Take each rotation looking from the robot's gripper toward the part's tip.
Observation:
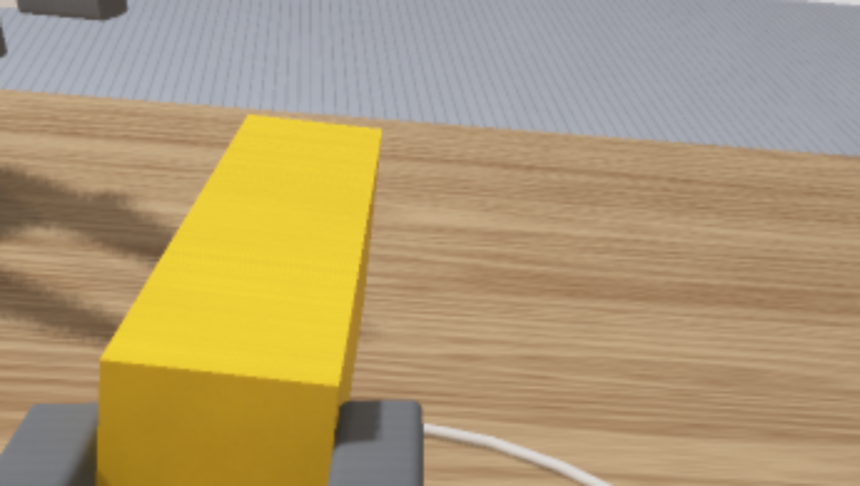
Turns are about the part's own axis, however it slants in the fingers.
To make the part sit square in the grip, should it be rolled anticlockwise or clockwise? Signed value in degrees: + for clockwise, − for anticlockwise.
-7.3
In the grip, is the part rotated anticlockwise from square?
No
